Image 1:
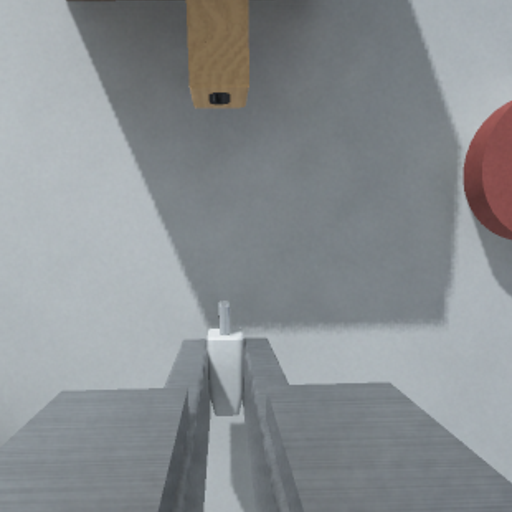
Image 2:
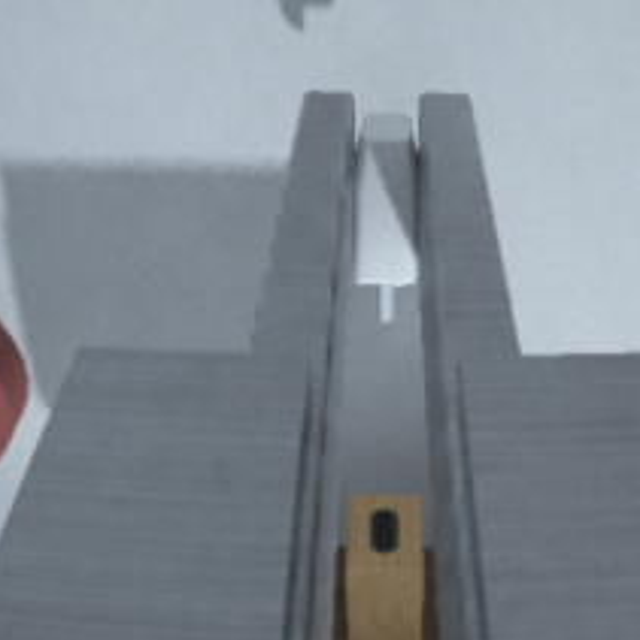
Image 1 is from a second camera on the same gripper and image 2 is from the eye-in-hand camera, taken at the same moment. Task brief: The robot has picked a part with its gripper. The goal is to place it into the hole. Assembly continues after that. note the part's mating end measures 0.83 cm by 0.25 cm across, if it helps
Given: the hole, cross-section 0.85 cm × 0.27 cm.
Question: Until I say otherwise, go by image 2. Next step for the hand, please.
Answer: It's lined up and straight, so slide it straight in.
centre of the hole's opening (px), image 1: [219, 98]
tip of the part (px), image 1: [224, 303]
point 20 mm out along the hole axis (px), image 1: [222, 195]
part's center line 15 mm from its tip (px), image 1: [225, 365]
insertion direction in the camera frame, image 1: [-0.02, -0.97, -0.23]
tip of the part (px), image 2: [384, 306]
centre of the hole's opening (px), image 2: [384, 530]
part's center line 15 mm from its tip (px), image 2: [385, 208]
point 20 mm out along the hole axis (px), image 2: [383, 439]
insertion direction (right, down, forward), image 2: [-0.04, 0.92, 0.40]
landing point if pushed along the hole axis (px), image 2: [384, 530]
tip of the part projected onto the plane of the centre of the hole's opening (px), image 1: [219, 98]
